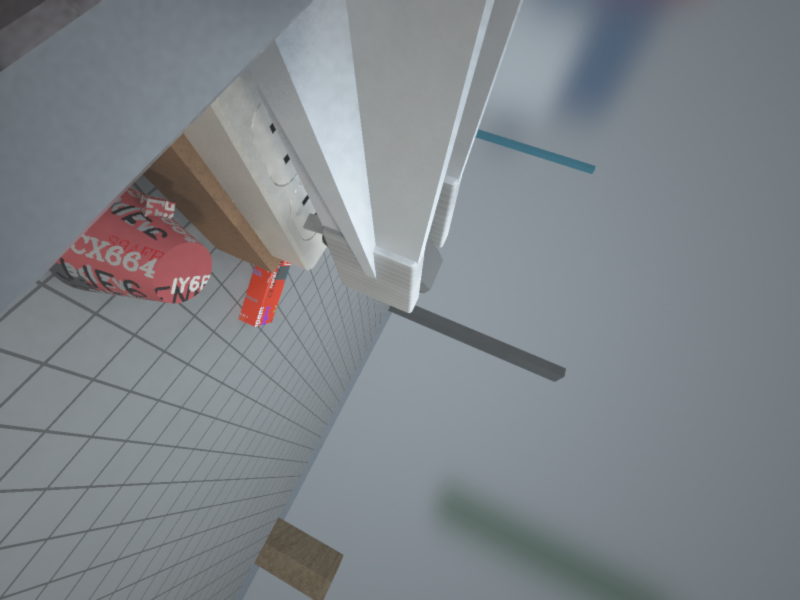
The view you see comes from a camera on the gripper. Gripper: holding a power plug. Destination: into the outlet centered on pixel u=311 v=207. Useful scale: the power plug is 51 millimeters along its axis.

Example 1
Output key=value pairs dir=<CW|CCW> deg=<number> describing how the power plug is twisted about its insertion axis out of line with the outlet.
dir=CCW deg=14

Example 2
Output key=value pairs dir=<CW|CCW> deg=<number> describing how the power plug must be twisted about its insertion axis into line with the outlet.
dir=CW deg=14

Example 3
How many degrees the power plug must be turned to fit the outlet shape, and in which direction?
14° clockwise

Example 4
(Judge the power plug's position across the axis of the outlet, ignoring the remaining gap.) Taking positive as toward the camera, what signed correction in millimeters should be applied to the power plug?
-10 mm

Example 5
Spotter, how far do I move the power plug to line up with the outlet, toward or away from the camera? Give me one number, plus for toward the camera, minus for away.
-10 mm

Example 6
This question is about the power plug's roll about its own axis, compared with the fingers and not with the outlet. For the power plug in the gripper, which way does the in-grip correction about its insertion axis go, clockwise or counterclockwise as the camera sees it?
clockwise

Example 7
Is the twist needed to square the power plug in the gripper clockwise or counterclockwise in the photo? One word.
clockwise

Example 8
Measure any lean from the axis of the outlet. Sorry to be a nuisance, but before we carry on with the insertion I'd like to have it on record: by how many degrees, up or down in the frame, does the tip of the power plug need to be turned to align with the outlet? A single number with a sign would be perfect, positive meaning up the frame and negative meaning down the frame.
+4°

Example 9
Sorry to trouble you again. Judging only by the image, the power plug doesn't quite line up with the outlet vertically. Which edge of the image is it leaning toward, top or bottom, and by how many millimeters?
Bottom, 7 mm

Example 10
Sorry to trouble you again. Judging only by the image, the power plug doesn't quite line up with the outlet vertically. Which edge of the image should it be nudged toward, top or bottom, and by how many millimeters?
Top, 7 mm

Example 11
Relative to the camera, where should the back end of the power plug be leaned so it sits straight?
Away from the camera

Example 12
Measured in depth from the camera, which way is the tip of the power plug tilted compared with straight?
Away from the camera

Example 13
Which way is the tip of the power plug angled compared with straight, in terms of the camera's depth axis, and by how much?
Away from the camera, 16°
